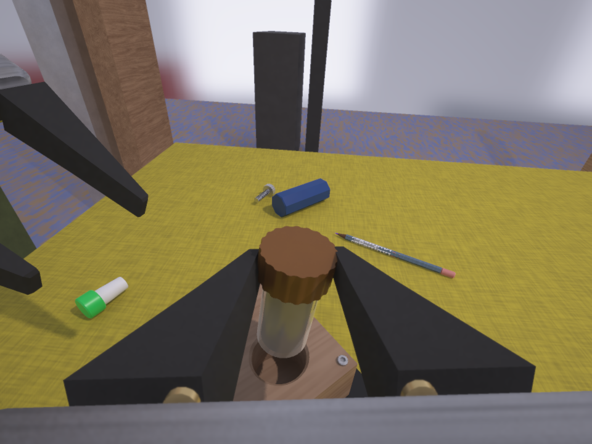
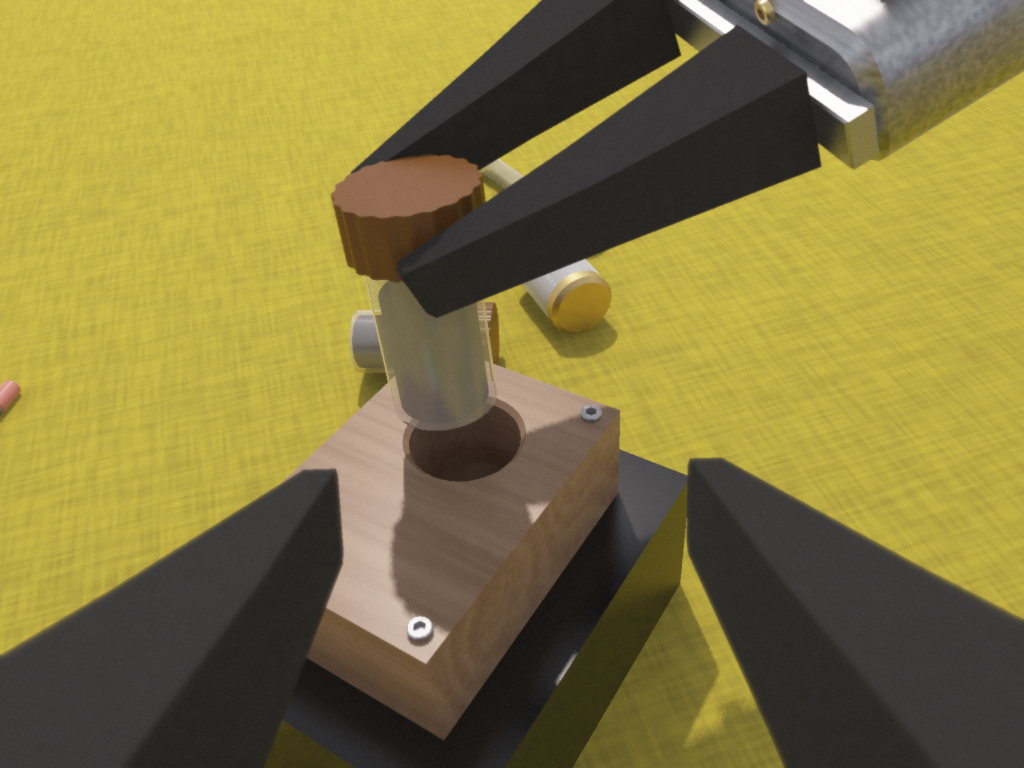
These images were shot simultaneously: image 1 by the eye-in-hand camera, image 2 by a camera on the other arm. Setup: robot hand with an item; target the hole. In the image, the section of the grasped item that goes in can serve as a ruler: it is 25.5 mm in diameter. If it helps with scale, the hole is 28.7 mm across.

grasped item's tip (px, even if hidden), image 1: (282, 335)
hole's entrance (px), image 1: (279, 354)
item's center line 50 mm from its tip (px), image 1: (296, 261)
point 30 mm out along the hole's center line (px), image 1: (279, 317)
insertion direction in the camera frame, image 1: [-0.04, 0.83, 0.56]
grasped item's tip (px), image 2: (445, 401)
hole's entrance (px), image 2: (464, 435)
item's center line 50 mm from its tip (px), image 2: (412, 214)
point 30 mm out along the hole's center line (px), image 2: (451, 343)
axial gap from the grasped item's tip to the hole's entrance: 12.2 mm
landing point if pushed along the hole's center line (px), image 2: (451, 436)
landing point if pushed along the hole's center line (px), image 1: (281, 349)
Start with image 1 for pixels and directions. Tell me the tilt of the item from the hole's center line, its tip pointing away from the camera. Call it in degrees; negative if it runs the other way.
0
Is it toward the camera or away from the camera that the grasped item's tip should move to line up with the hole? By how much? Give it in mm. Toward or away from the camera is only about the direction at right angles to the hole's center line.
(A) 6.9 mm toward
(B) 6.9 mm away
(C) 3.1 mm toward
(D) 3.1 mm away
C
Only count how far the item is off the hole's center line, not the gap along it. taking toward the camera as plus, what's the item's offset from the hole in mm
-3.1 mm
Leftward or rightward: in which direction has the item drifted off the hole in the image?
Rightward
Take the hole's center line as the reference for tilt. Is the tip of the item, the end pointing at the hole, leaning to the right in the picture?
No
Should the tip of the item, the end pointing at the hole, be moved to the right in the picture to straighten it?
Yes
